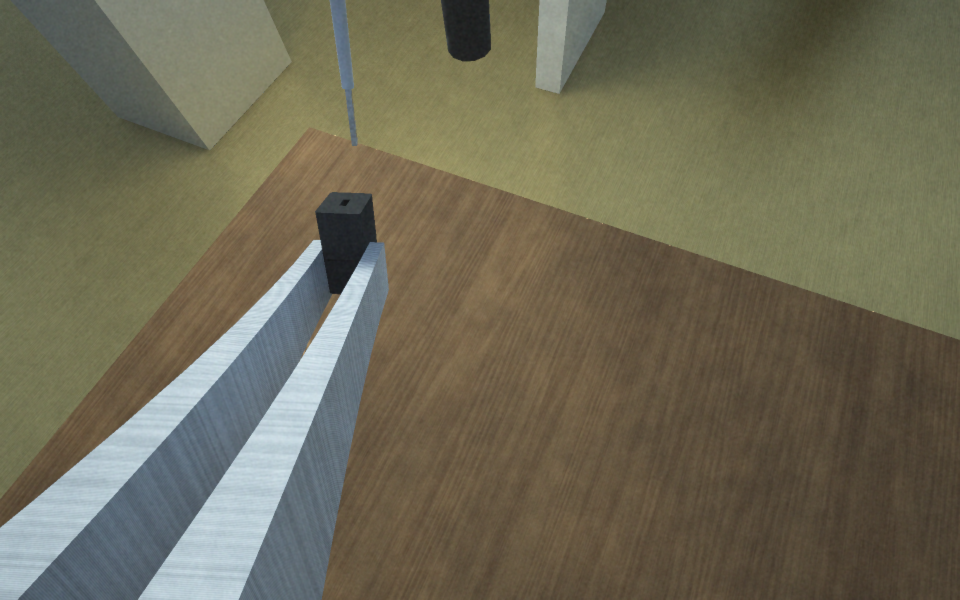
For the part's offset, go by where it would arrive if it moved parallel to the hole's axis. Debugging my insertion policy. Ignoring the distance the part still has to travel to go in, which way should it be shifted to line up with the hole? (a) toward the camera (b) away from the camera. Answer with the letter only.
b
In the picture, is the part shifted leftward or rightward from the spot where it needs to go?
It's shifted rightward.
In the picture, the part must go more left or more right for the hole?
More left
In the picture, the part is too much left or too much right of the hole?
Too much right
